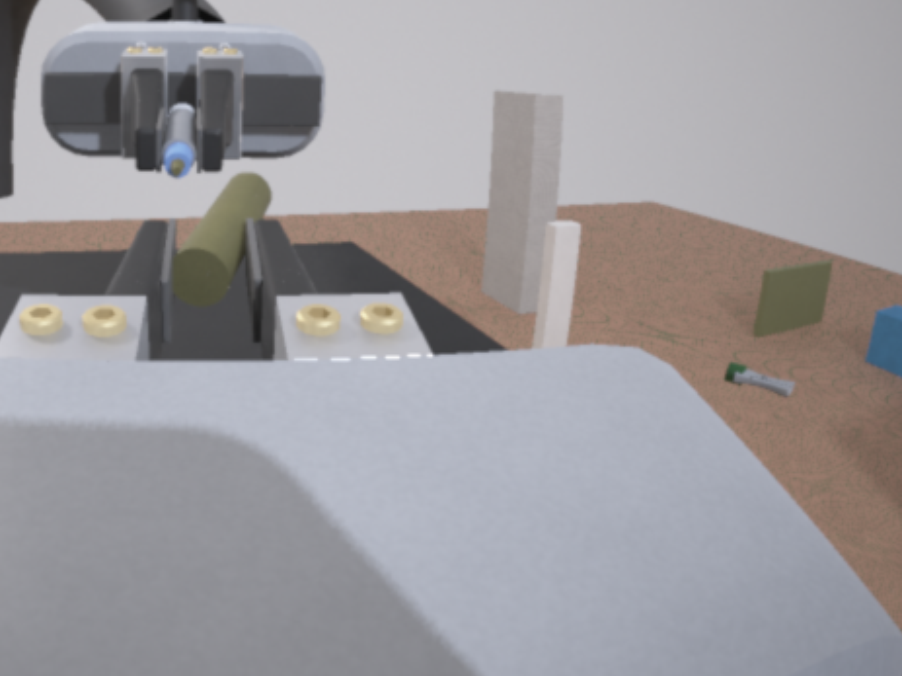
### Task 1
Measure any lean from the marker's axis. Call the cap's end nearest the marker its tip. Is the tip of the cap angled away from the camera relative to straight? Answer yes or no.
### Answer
yes
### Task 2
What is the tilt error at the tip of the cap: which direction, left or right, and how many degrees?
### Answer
Right, 14°
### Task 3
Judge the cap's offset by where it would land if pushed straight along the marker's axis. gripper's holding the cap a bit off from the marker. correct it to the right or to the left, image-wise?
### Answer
to the left
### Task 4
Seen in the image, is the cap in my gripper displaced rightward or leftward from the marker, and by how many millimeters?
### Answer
Rightward, 19.0 mm
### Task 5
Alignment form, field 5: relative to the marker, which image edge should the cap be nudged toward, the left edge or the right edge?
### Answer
Left edge
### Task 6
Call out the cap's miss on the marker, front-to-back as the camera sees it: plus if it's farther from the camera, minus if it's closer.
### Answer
+6.4 mm
